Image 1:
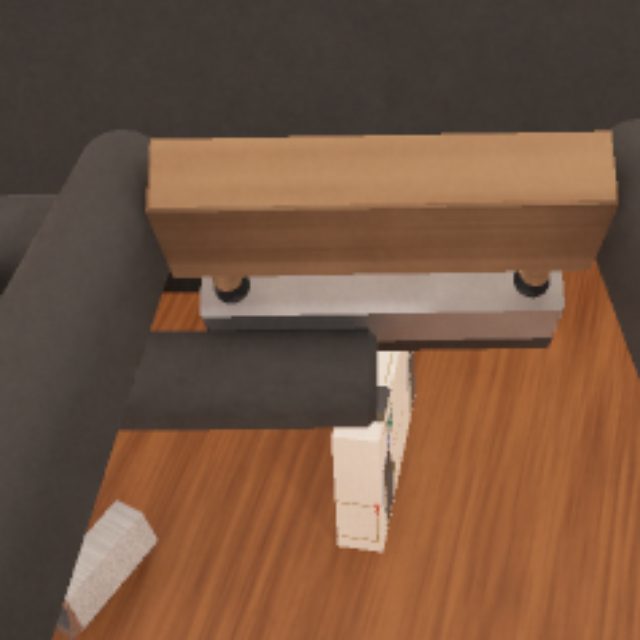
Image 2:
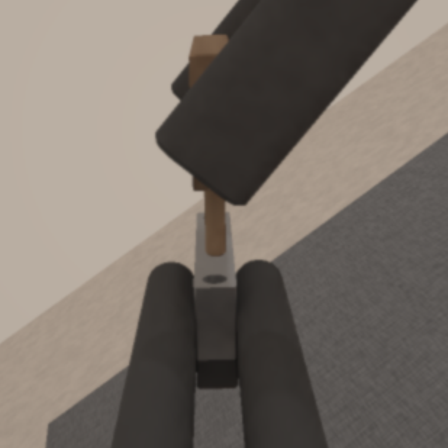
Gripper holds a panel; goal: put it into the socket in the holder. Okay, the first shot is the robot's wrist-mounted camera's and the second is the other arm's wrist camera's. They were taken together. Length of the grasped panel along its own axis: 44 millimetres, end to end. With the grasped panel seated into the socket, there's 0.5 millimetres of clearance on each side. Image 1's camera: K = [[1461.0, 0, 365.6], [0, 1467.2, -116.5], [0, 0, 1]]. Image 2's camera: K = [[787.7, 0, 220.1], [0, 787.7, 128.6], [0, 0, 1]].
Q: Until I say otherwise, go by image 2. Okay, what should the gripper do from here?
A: It's lined up and straight, so push it straight in.
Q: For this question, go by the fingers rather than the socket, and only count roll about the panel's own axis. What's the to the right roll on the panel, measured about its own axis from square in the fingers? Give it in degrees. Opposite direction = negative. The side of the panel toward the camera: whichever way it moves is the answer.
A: 0
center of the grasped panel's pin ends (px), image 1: x=381, y=274
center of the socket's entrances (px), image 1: x=381, y=282
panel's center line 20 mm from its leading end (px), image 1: x=381, y=231
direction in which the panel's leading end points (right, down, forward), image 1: [0.01, 0.51, 0.86]
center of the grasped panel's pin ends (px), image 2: x=215, y=223
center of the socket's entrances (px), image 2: x=214, y=244
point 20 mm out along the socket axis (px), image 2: x=212, y=165
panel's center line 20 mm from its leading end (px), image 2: x=213, y=142
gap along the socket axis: 6 mm
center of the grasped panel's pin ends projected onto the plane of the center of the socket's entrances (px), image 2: x=215, y=244
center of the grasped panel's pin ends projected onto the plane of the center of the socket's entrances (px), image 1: x=381, y=284
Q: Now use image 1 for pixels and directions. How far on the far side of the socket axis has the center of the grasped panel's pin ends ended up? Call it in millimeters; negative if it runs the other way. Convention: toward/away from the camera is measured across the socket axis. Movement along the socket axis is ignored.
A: 0
